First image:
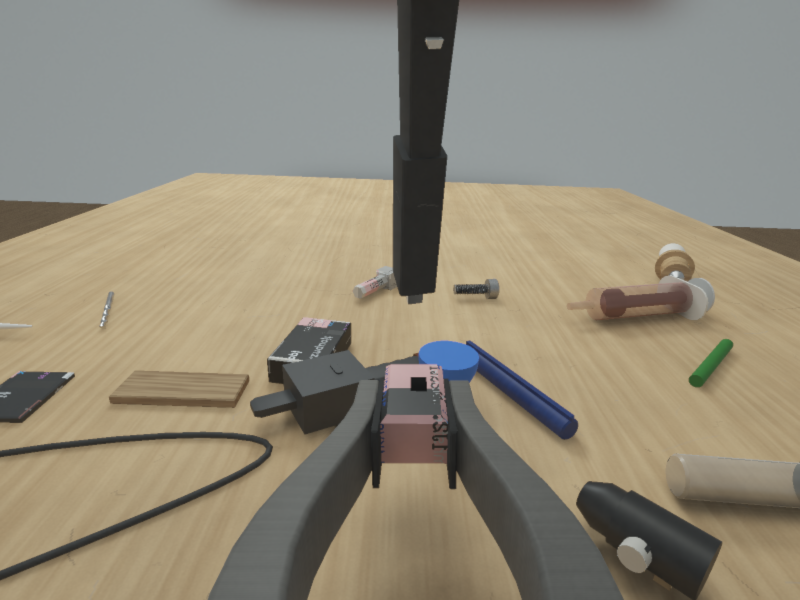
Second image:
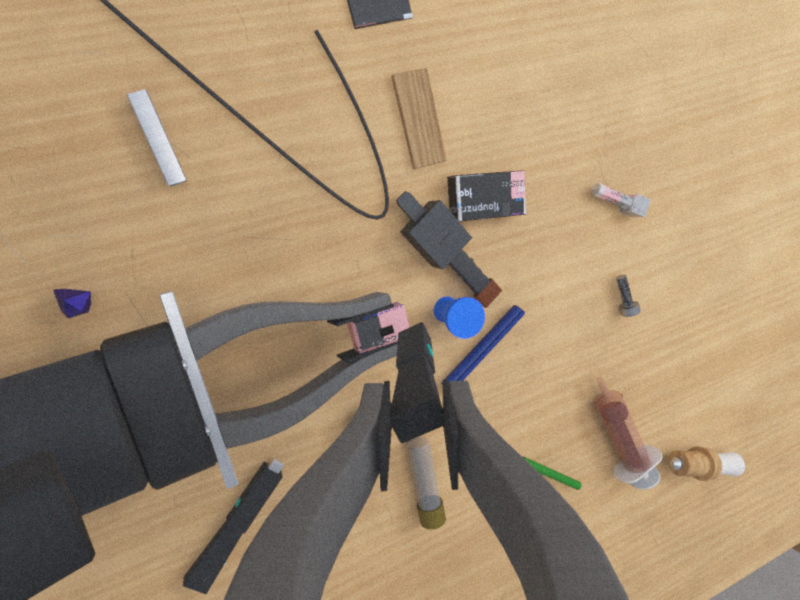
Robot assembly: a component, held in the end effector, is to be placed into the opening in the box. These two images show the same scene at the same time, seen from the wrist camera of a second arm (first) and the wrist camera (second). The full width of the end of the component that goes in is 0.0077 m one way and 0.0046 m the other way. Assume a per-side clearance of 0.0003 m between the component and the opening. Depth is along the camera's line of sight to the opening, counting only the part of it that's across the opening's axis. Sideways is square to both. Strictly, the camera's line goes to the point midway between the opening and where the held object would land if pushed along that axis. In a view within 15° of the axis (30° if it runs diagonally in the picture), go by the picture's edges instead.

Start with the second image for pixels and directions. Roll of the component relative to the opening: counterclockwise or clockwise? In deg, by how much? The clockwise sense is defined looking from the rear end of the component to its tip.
12 deg counterclockwise
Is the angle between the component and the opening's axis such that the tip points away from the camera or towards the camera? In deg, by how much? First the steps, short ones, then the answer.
Tip at [414, 332]
50 mm back along its center line: [415, 369]
If it were straight, that would be at [455, 353]
The difference has a component of 23.6 px towards the camera
At about 2.2 px/mm, that's 23.6 / 2.2 = 10.7 mm
Its rear end leans asin(10.7 / 50) = 12° that way, so its tip points away from the camera
Answer: 12 deg away
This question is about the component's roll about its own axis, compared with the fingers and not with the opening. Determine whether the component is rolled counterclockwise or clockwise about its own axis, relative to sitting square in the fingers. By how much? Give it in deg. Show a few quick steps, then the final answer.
Across its tip, its midline runs from [407, 335] to [421, 329]
Square in the fingers, that would run from [406, 332] to [422, 332]
So it's rolled about 24° counterclockwise
Answer: 24 deg counterclockwise
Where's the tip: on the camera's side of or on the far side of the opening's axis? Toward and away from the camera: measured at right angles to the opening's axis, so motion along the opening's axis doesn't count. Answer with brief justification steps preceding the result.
The second image: tip at [414, 332], opening at [386, 330]
The first image: tip at [412, 295], opening at [418, 383]
Let g be the gap along the axis, d the offset away from the second image's camera, and s the offset downward in the second image
s ≈ -6.7 mm
In the second image it looks 12.4 mm out along the axis: 0.33 g + 0.94 d + 0.03 s = 12.4
In the first image it looks 26.9 mm out along the axis: 0.84 g + 0.38 d - 0.38 s = 26.9
Solving: g = 27.3 mm, d = 3.8 mm
Answer: far side
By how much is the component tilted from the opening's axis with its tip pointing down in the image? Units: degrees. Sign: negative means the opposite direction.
-16
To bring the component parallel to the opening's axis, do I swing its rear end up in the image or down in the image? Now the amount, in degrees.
16 deg up
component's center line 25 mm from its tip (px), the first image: [415, 228]
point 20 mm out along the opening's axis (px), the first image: [418, 327]
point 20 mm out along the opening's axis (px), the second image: [397, 337]
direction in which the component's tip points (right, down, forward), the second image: [0.02, -0.24, 0.97]
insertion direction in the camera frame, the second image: [-0.31, -0.11, 0.94]
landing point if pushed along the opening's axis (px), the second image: [398, 323]
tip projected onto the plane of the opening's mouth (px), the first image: [412, 371]
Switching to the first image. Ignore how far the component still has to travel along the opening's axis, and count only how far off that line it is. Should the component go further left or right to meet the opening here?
right
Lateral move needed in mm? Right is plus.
1.9 mm
